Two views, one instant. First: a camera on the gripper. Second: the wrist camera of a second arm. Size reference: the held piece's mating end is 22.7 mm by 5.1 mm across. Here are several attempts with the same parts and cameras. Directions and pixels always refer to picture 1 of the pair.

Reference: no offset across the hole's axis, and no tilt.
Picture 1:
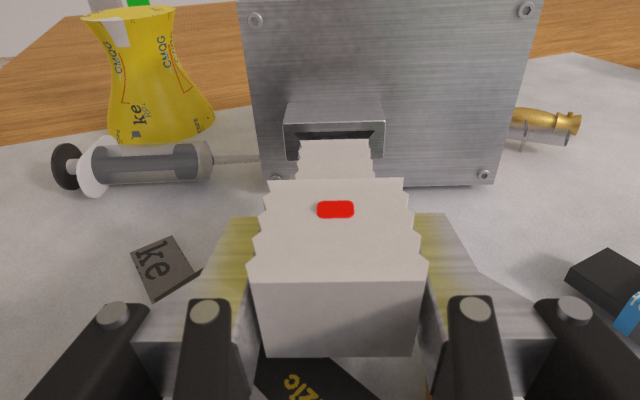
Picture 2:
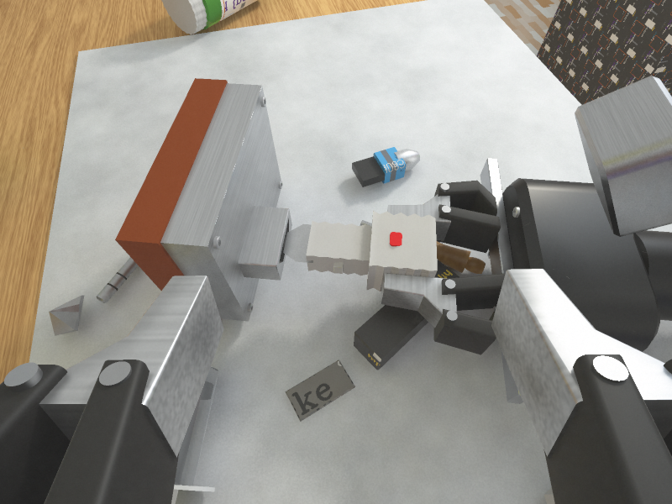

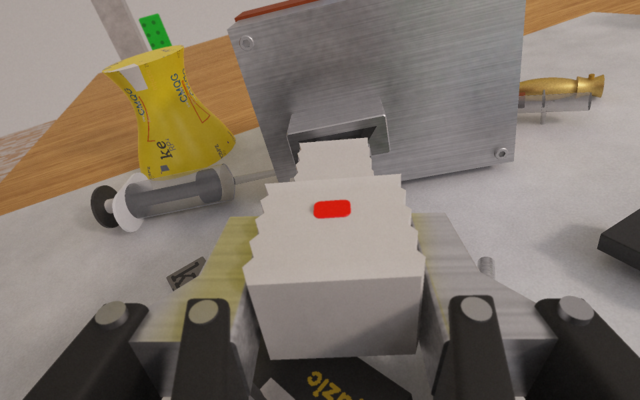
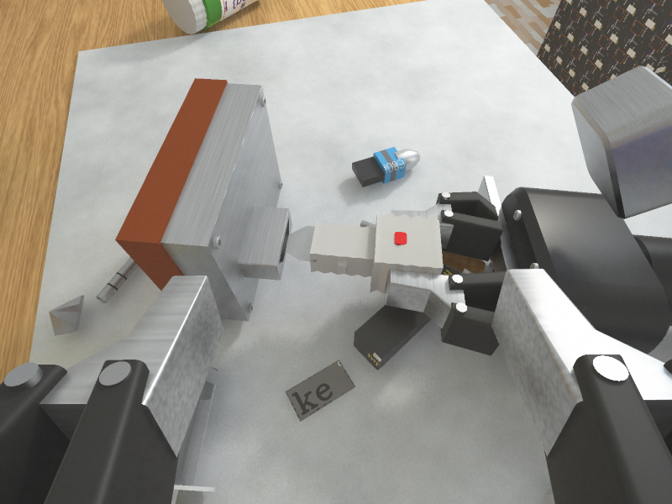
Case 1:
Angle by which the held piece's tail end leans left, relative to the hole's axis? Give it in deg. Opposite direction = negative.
0
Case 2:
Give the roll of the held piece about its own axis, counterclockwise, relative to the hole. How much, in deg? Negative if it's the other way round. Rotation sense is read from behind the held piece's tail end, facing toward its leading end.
-7
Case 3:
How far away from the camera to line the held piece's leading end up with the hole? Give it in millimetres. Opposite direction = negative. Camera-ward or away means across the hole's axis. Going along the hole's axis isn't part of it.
1
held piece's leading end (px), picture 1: [334, 143]
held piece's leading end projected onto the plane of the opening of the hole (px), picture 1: [334, 140]

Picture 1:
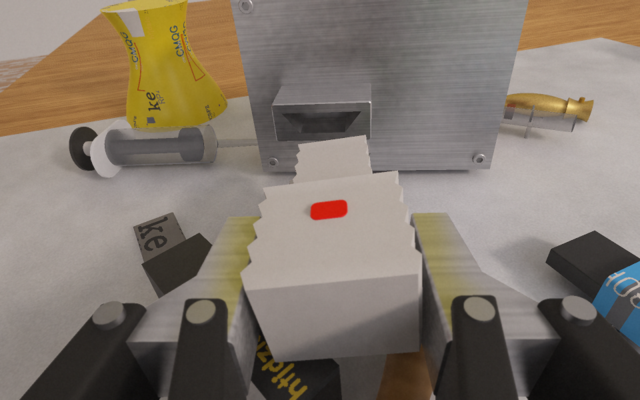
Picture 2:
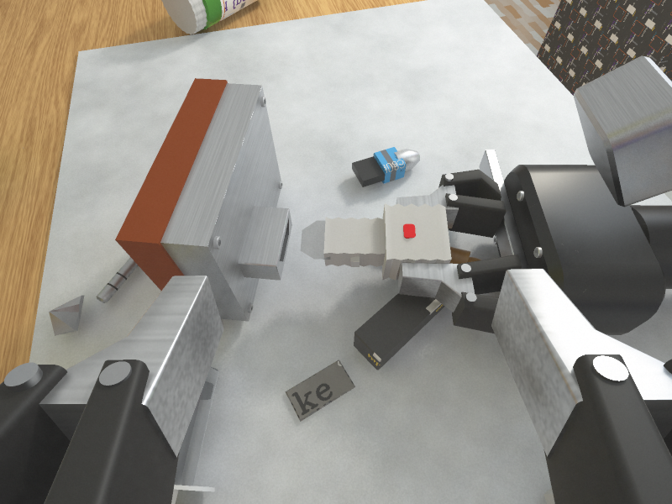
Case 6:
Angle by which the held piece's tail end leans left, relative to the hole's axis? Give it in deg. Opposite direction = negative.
-4
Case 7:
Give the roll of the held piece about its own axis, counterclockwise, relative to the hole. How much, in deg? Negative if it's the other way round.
5
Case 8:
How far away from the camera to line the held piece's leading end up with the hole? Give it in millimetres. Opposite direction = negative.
-3
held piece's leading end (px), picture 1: [334, 142]
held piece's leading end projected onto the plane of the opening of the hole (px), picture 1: [335, 132]

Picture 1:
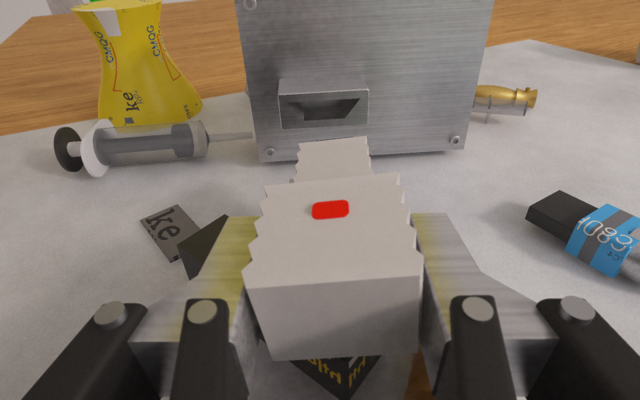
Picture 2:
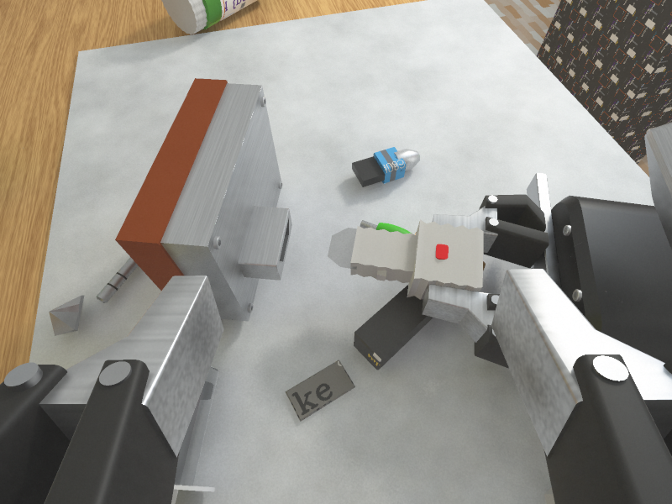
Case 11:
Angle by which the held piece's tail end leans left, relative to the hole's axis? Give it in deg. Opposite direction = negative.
4
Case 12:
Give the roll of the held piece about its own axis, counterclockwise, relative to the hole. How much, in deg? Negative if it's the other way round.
5
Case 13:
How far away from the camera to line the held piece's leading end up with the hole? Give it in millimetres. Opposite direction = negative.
-3
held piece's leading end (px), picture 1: [334, 142]
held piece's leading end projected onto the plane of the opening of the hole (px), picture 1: [329, 116]
